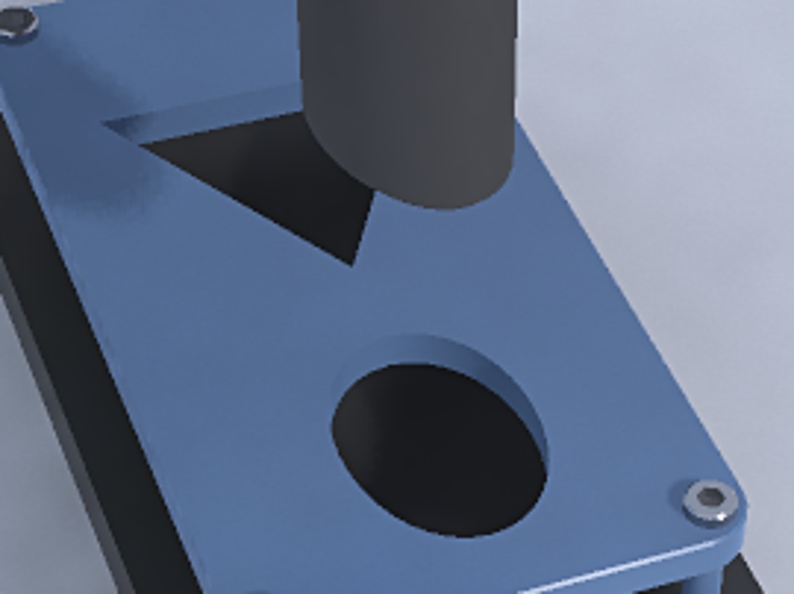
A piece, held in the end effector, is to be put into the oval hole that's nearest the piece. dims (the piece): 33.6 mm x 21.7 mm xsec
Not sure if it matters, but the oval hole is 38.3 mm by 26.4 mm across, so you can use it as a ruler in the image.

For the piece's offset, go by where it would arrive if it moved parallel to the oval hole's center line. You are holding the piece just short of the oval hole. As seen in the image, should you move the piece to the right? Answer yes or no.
Yes
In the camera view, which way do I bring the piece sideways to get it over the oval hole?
To the right
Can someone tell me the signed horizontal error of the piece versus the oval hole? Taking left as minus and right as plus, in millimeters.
-3 mm
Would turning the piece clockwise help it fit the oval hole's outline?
Yes.
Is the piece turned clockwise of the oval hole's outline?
No.
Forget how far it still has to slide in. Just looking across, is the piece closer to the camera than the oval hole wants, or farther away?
farther away
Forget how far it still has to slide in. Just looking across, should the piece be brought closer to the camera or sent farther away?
closer
